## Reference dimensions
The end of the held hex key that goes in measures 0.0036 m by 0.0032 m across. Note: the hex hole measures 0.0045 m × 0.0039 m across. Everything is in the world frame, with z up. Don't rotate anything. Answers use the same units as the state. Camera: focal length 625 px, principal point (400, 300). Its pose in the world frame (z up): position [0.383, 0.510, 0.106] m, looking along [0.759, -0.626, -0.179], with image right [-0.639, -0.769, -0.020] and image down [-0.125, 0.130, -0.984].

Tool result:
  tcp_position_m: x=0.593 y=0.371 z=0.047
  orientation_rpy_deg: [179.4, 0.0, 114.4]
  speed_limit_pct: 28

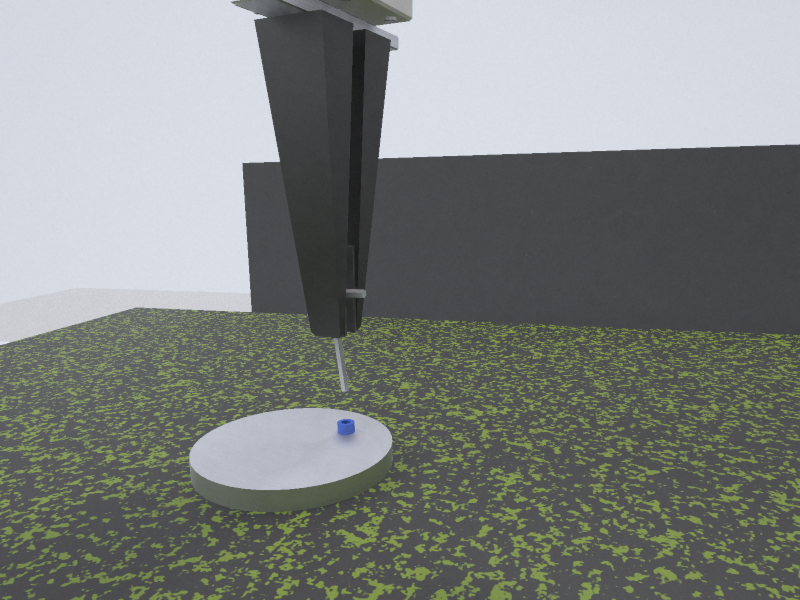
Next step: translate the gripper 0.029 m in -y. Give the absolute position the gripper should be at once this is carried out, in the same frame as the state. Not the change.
x=0.593 y=0.342 z=0.047
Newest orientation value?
[179.4, 0.0, 114.4]
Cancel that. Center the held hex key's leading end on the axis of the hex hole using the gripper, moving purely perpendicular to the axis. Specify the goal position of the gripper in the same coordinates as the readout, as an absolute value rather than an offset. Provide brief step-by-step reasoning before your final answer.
Now at x=0.593 y=0.371 z=0.047
Move by x=0.001 y=0.000 z=0.000
x: 0.593 + 0.001 = 0.594
y: 0.371 + 0.000 = 0.371
z: 0.047 + 0.000 = 0.047
Final answer: x=0.594 y=0.371 z=0.047
